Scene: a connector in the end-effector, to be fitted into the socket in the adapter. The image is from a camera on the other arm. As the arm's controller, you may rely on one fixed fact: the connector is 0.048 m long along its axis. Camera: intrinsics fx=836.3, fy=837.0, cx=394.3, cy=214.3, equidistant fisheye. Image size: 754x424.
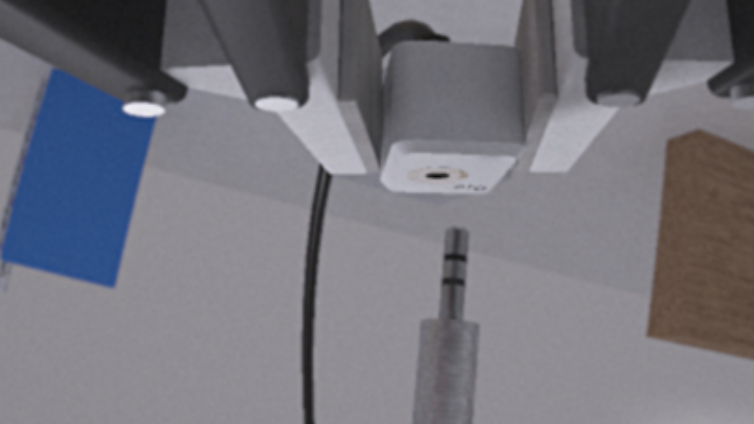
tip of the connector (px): (457, 228)
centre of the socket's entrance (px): (437, 175)
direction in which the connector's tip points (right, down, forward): [0.09, -0.95, 0.28]
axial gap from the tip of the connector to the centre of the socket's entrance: 8.3 mm
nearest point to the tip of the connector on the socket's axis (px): (438, 230)
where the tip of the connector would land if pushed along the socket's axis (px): (456, 172)
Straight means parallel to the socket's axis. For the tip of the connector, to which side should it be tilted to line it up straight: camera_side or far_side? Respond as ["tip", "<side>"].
["tip", "camera_side"]
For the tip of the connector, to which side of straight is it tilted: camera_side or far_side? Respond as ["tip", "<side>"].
["tip", "far_side"]
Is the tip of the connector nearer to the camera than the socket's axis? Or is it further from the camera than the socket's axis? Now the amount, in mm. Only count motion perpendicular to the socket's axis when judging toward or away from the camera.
1.4 mm nearer
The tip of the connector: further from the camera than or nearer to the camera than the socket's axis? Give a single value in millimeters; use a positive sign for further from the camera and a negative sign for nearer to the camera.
-1.4
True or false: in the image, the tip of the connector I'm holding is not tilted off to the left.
True
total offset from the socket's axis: 3.1 mm
